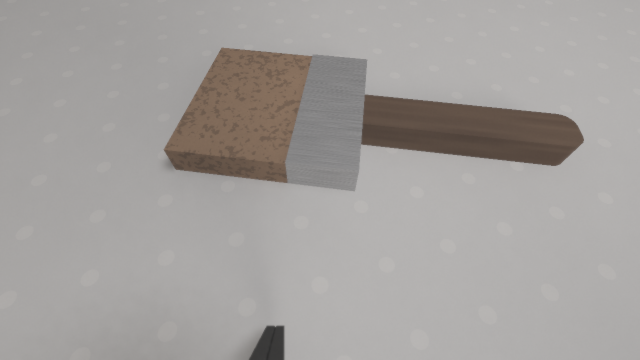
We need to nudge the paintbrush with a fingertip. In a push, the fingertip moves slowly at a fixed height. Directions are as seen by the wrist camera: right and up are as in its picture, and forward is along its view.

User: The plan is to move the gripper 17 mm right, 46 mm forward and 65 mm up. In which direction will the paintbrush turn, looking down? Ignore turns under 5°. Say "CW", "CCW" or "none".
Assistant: none

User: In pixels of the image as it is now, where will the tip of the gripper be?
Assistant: [331, 126]

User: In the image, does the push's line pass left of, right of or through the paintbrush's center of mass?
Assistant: Through it
